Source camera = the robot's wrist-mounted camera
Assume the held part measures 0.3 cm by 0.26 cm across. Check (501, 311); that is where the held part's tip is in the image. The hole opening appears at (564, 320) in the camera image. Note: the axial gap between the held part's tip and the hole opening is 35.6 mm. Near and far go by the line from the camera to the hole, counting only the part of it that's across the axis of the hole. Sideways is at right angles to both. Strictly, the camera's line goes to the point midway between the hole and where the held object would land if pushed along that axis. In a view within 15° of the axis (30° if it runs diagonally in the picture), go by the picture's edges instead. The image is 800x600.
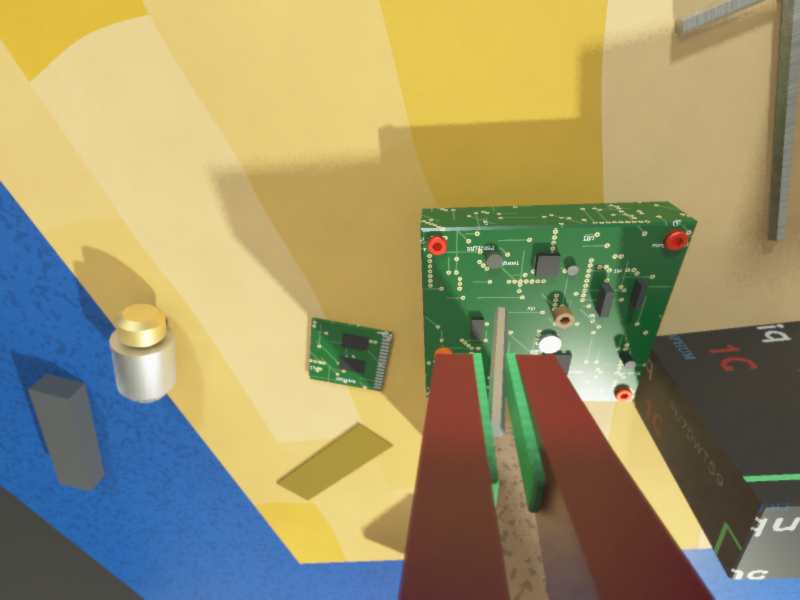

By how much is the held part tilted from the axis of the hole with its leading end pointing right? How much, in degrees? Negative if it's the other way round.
8.2
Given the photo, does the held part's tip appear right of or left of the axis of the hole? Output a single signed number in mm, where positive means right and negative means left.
-15
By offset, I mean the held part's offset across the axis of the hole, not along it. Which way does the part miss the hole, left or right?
left
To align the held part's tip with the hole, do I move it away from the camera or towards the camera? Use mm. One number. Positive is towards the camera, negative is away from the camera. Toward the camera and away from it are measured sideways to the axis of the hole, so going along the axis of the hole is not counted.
-37
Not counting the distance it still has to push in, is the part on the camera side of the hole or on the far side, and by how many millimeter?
On the camera side, 37 mm.
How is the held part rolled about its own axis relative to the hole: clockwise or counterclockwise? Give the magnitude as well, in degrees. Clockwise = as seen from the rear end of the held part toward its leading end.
Unclear from this view: probably between 13.0 deg clockwise and 21.0 deg counterclockwise. A closer look or another angle would help.
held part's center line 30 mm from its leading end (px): (496, 405)
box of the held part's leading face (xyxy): [495, 306, 507, 316]
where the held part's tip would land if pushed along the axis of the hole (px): (486, 247)
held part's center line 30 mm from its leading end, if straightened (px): (524, 408)
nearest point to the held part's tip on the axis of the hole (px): (600, 397)
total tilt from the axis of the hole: 9.1 deg
